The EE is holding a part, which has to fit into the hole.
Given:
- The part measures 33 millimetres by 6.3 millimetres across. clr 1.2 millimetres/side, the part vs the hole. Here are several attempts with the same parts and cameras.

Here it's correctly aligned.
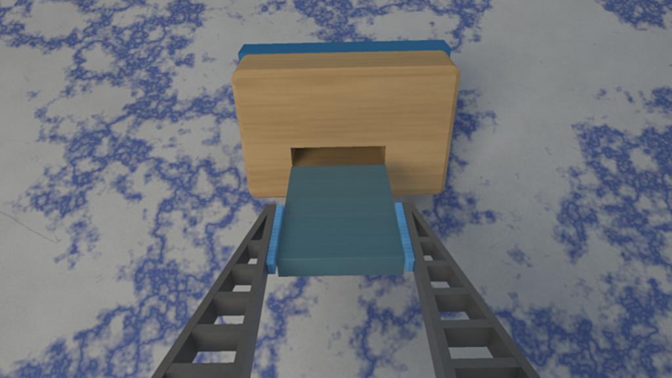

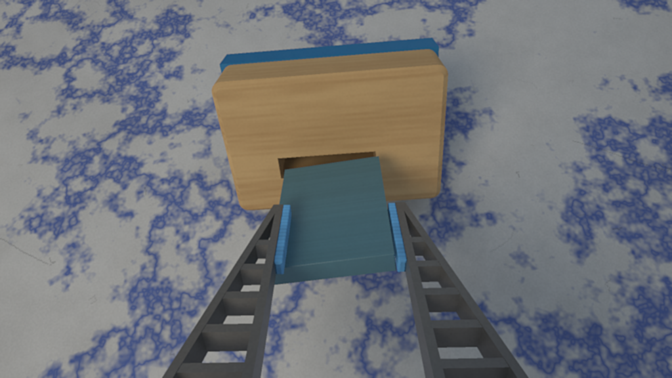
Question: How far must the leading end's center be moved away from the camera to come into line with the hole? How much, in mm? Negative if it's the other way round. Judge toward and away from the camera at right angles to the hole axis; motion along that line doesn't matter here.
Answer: 1.3

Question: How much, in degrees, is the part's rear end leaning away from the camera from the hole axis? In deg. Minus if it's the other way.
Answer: 3

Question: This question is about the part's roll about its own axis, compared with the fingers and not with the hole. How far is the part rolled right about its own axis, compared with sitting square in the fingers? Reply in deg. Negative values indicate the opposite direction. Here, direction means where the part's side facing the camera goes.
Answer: -9

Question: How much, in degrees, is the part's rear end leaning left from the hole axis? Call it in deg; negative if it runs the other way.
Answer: 0

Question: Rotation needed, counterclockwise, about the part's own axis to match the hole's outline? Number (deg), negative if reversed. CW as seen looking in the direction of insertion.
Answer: -5

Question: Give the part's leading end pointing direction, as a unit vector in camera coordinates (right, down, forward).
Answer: [0.00, -0.59, 0.81]

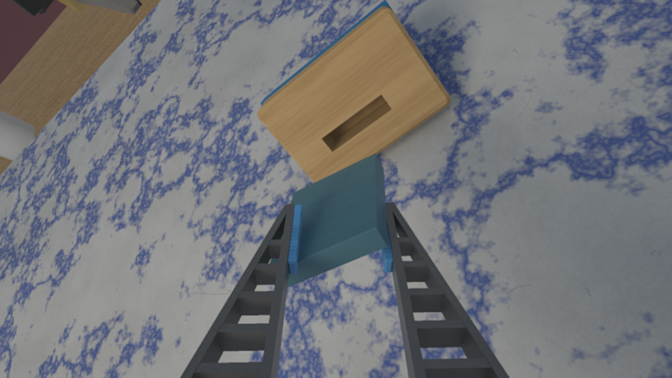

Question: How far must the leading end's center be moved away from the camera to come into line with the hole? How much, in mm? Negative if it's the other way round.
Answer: -2.9

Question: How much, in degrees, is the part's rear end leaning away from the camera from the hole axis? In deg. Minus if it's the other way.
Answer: 1

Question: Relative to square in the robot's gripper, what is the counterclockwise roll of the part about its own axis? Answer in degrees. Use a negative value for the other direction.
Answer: 28

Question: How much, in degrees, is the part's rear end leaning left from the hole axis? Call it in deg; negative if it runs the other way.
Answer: 2

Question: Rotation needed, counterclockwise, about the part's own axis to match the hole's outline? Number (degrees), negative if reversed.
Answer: 8

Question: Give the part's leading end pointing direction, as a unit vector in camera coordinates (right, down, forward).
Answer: [0.07, -0.46, 0.89]

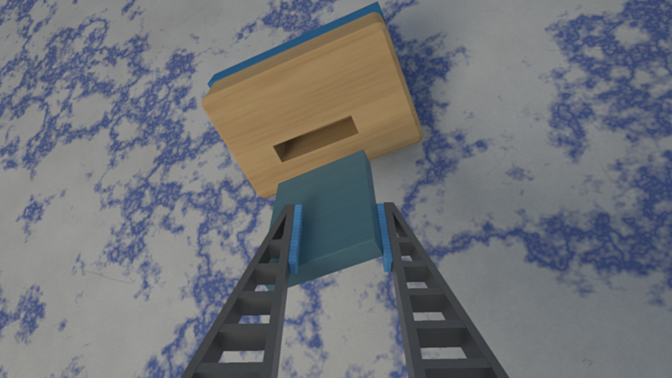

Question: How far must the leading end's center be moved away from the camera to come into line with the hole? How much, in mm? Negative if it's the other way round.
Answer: 2.2

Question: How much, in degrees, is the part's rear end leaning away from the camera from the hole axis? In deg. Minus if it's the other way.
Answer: 0

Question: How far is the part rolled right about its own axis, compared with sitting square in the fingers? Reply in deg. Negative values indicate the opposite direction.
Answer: -23

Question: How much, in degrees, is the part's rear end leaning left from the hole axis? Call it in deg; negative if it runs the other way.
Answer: 0

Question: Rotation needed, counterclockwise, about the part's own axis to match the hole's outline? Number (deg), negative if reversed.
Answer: -2

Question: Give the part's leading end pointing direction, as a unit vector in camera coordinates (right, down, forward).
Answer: [-0.01, -0.55, 0.84]

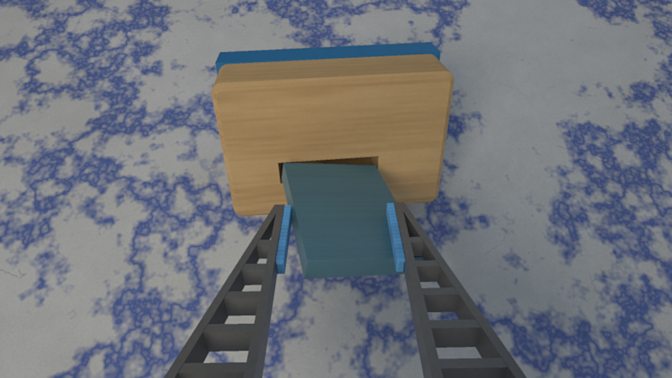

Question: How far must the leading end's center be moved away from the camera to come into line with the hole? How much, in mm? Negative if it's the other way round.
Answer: 0.7

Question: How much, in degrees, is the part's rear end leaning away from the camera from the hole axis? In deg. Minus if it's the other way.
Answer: 2

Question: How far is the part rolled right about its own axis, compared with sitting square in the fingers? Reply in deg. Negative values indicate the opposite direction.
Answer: 11

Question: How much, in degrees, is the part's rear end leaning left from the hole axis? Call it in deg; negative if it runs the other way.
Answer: -7

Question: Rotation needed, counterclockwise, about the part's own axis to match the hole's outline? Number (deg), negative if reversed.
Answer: 11

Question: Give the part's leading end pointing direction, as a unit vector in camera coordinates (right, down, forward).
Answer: [-0.22, -0.57, 0.79]

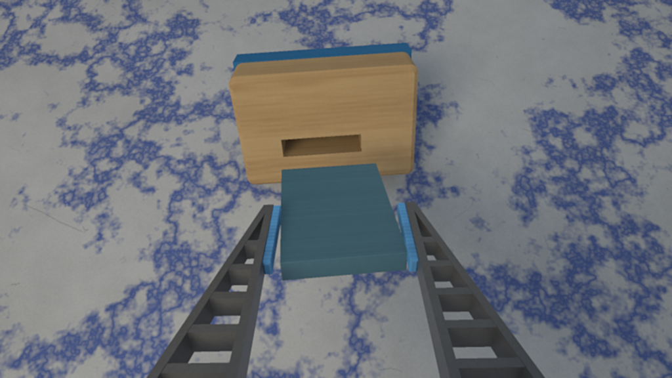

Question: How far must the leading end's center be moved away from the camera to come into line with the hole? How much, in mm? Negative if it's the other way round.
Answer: 10.0

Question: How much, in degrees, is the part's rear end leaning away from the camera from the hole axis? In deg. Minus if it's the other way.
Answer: 0

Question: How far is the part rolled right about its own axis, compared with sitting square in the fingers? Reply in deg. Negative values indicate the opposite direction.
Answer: 0

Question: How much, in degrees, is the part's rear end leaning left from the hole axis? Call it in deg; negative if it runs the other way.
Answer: -3

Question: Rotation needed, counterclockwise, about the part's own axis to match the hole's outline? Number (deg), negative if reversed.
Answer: 2

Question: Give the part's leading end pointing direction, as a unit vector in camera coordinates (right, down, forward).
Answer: [-0.10, -0.54, 0.83]

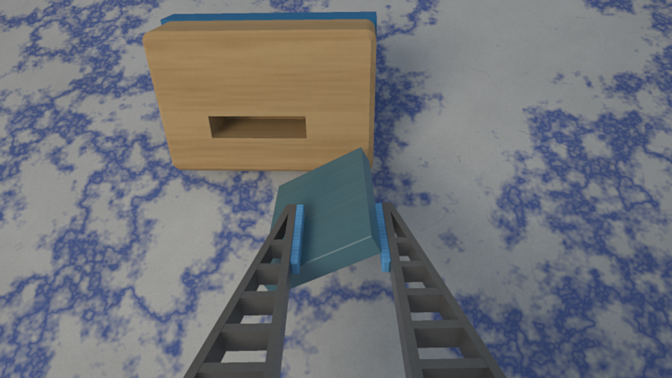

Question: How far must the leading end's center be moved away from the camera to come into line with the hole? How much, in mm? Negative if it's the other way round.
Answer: -3.3

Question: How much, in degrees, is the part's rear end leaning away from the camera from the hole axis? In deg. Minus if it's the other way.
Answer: 1

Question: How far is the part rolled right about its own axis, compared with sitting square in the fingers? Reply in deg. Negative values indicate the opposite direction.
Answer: -27

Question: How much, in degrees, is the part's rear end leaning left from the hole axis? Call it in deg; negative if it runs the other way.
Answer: -4

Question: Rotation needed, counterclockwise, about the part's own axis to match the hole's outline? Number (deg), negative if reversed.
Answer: -27

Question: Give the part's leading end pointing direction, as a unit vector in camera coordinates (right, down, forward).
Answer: [-0.01, -0.55, 0.84]

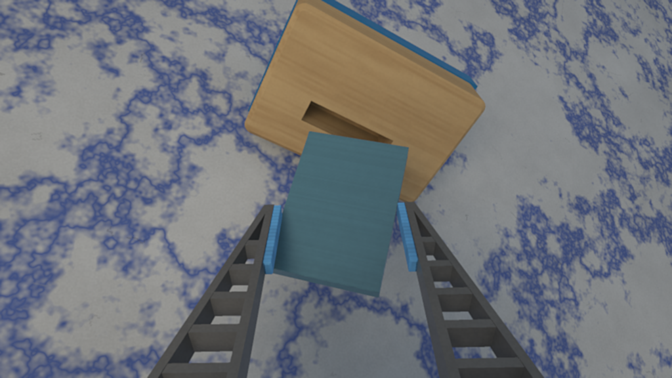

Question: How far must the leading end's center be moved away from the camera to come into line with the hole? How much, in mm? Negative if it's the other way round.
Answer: 5.5

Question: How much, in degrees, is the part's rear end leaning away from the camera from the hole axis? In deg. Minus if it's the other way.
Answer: 30

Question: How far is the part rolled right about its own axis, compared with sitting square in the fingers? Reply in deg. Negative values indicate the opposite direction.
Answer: -4

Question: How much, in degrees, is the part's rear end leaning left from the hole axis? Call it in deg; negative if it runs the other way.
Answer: 17

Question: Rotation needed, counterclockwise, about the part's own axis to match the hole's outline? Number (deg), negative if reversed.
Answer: -29

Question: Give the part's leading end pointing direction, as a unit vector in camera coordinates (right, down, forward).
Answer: [0.24, -0.88, 0.42]
